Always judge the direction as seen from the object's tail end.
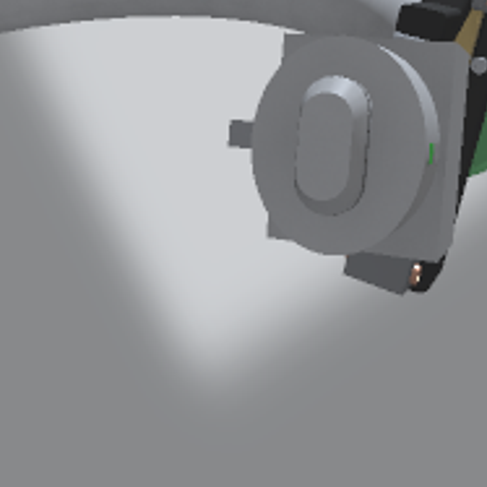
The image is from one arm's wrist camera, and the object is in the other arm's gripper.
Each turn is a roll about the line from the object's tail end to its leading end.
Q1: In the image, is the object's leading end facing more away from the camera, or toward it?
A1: toward

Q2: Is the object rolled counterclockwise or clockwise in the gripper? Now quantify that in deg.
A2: clockwise, 10.7°
